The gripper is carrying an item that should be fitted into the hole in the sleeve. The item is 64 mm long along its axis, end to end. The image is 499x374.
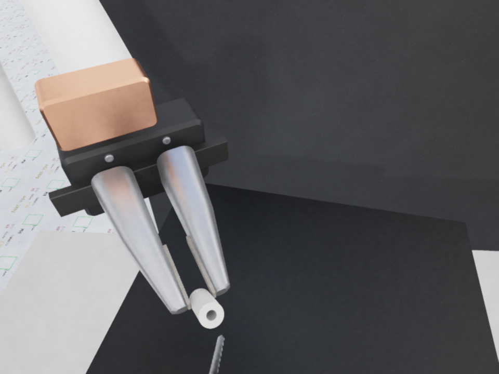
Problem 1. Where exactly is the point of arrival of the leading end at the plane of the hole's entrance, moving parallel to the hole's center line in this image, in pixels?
(209, 316)
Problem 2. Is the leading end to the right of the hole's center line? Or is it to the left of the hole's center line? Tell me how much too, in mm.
Left, 1.0 mm
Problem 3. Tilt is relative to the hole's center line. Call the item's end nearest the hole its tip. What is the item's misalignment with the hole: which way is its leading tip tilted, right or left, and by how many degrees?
Right, 18 degrees
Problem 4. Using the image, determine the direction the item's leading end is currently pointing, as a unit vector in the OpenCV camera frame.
[0.01, 0.00, 1.00]
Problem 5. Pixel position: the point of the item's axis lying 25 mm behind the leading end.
(214, 368)
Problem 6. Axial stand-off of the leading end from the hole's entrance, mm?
23.0 mm
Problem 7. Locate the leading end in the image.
(221, 335)
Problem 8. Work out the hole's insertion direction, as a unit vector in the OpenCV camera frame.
[-0.30, 0.04, 0.95]
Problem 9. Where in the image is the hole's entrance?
(211, 315)
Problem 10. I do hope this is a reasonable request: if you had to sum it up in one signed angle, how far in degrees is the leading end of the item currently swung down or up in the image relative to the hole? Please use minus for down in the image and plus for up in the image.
+2°
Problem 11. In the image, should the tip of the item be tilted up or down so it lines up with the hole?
down
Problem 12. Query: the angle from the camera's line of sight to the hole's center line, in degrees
20°
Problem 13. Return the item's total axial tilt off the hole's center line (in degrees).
18°
